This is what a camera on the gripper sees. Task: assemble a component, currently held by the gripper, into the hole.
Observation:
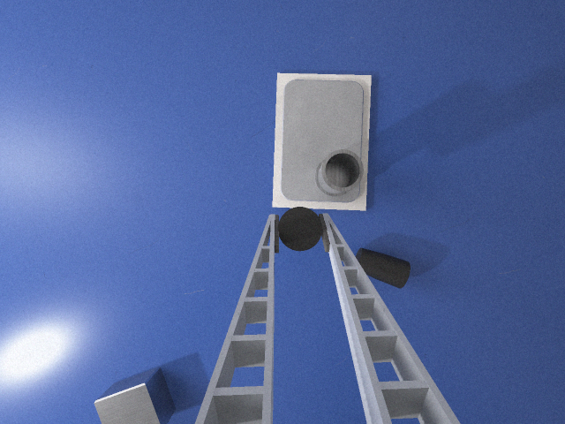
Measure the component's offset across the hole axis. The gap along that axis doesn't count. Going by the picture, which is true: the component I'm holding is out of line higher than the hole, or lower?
lower
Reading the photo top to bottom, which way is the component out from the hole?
Toward the bottom
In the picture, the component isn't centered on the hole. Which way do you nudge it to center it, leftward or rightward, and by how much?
Rightward, 24.1 mm
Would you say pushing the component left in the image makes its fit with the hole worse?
Yes
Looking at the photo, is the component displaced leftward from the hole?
Yes
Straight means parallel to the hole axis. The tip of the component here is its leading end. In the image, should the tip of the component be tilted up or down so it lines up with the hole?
down
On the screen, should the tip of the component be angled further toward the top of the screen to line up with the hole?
No
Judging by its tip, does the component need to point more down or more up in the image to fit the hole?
down
